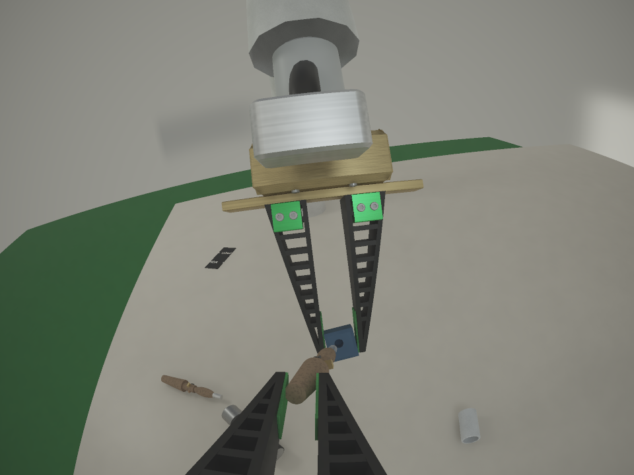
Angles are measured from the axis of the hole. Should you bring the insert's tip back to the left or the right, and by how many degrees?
The left, 13°
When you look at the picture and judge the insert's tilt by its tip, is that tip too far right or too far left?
The tip is too far right.
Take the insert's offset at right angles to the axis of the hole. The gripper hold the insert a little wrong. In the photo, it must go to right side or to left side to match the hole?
Right side
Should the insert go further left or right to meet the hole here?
right
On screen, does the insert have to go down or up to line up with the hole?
Up
